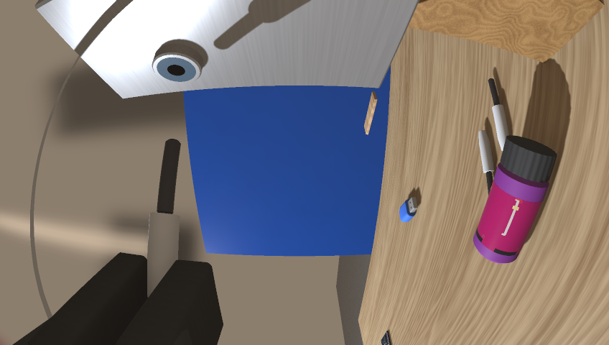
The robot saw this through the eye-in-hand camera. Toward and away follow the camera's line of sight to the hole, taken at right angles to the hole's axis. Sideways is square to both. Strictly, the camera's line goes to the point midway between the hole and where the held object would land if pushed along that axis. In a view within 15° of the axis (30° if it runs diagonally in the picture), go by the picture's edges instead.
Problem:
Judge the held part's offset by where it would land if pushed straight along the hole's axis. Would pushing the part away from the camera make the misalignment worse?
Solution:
Yes
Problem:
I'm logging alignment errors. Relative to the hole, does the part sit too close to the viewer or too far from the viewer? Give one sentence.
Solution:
It sits too far from the viewer.
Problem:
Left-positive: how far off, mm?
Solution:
-3.1 mm
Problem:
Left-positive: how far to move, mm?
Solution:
3.1 mm
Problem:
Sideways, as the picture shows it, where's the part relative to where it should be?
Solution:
Too far right
